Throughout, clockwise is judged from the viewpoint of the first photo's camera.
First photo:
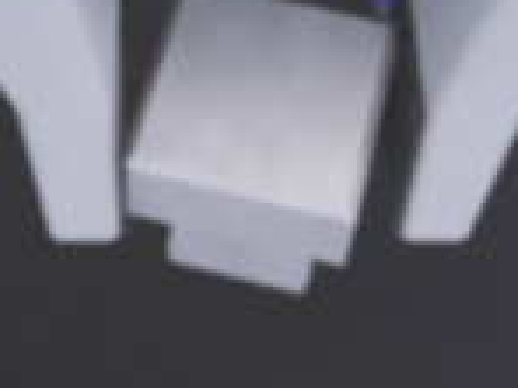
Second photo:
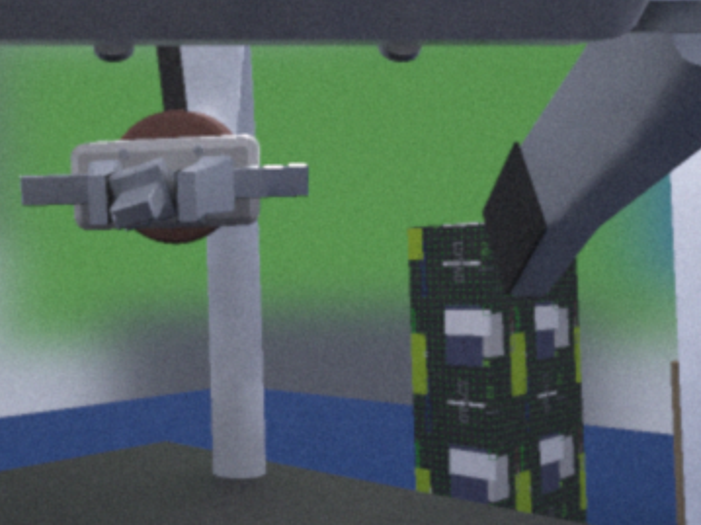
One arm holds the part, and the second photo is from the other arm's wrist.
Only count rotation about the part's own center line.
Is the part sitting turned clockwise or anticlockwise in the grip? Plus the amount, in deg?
15° clockwise
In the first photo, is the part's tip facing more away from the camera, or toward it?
away
